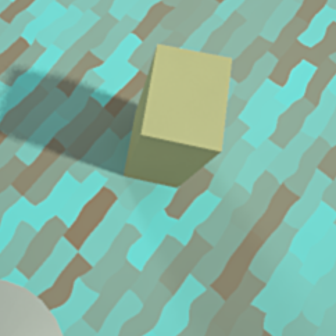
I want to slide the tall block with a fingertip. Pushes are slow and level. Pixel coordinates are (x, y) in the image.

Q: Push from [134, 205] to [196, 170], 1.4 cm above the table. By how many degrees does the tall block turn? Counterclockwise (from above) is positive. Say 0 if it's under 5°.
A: 26
